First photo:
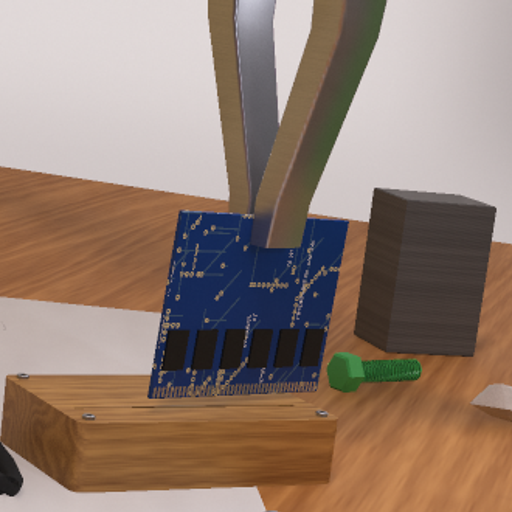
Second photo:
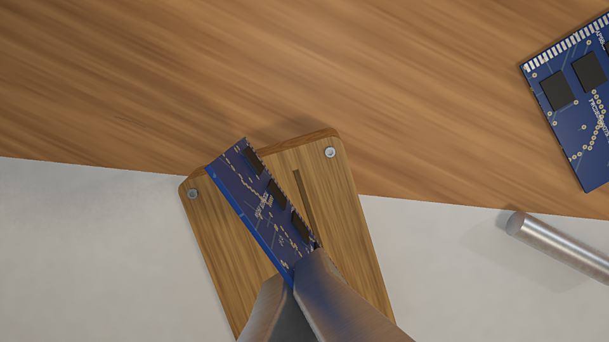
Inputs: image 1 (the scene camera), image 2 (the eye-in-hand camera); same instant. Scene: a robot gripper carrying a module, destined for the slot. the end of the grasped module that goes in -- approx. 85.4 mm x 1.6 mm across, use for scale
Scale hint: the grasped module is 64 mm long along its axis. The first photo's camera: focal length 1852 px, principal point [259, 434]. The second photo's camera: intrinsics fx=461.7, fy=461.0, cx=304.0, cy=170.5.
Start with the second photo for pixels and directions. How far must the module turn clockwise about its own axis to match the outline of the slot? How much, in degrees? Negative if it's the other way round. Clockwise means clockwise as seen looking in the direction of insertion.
+17

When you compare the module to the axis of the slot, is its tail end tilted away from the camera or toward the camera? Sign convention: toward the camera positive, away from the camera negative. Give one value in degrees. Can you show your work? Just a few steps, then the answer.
If it were straight, the module would be seen about 21° from end-on
It's seen about 17° from end-on
Its tail end leans 21 - 17 = 4° toward the camera, so its leading end points away from the camera
So: +4

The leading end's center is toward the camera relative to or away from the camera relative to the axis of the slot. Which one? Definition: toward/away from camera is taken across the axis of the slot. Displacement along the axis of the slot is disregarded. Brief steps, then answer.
The second photo: leading end at [307, 229], slot at [327, 270]
The first photo: leading end at [235, 394], slot at [187, 406]
Let g be the gap along the axis, d the offset away from the second photo's camera, and s the offset to the right in the second photo
s ≈ -6.7 mm
In the second photo it looks -15.9 mm out along the axis: 0.44 g + 0.9 d + 0.04 s = -15.9
In the first photo it looks 6.1 mm out along the axis: 0.97 g - 0.06 d - 0.22 s = 6.1
Solving: g = 3.6 mm, d = -19.1 mm
So: Toward
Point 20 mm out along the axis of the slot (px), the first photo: [193, 349]
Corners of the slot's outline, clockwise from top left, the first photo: [76, 406], [287, 404], [290, 405], [79, 408]
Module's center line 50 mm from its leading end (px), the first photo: [261, 255]
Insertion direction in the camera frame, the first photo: [-0.12, 0.96, 0.24]
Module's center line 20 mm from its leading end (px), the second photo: [308, 247]
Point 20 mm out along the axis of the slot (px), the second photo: [330, 295]
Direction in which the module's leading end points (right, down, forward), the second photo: [0.01, -0.18, 0.98]
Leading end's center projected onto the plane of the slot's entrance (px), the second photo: [307, 226]
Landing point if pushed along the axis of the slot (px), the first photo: [234, 404]

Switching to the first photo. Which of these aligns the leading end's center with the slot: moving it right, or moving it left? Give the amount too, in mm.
Left, 16.4 mm

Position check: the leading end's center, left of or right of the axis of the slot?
Right
